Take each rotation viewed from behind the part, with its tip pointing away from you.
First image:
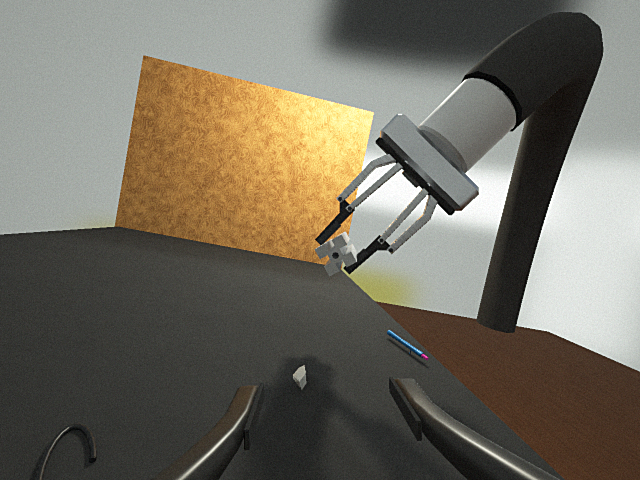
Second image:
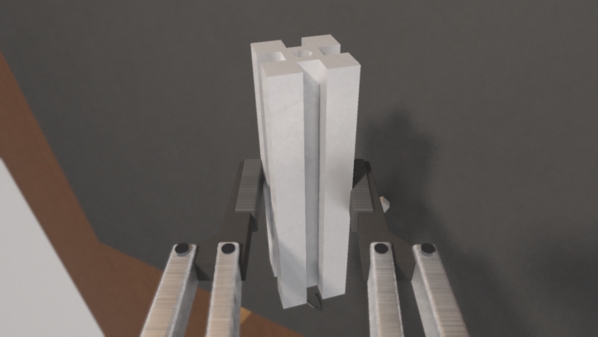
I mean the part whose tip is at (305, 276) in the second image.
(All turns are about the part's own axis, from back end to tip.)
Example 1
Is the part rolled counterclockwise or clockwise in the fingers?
Counterclockwise

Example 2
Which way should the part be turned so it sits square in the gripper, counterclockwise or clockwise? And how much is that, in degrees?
16 degrees clockwise
